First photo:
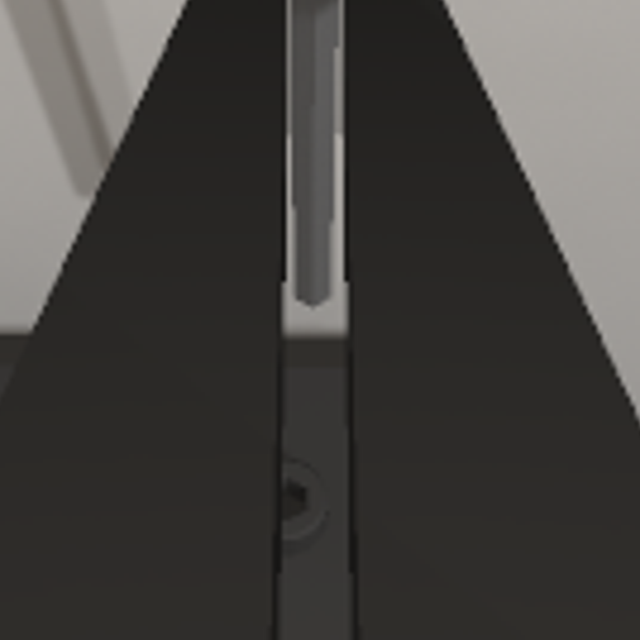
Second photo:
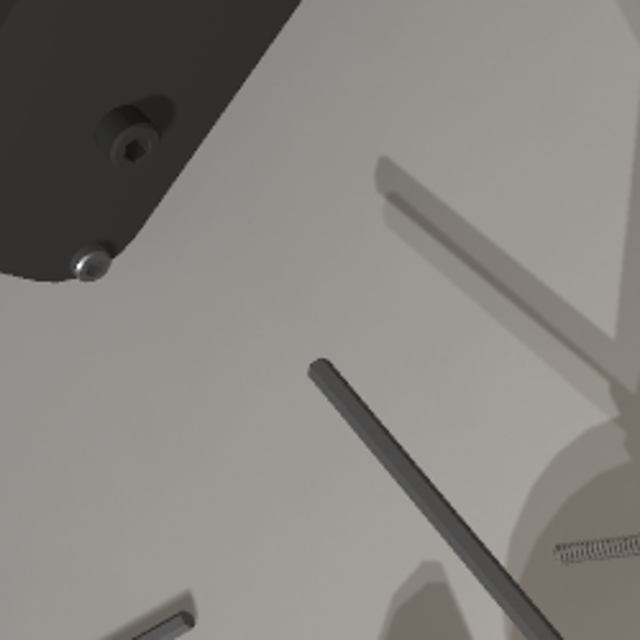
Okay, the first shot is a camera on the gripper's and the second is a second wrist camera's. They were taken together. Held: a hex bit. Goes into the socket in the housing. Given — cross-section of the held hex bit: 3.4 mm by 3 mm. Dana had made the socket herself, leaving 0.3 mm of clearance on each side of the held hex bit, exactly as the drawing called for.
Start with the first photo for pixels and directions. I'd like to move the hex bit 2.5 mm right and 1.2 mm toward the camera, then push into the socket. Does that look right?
Not yet. That move goes the wrong way. Tilt the hex bit's rear end 6° away from the camera, pivoting on its tip. Shift the hex bit 2.5 mm left and 1.2 mm toward the camera. Then guide it straight in.
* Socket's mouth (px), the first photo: (285, 497)
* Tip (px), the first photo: (312, 288)
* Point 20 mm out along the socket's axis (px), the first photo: (283, 407)
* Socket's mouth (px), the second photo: (137, 149)
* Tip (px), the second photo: (317, 366)
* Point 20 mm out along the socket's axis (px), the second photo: (227, 247)
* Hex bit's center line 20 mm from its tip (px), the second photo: (406, 472)
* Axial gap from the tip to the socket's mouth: 40.1 mm
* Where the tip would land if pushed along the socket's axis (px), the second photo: (134, 166)
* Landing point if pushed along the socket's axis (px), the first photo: (312, 484)
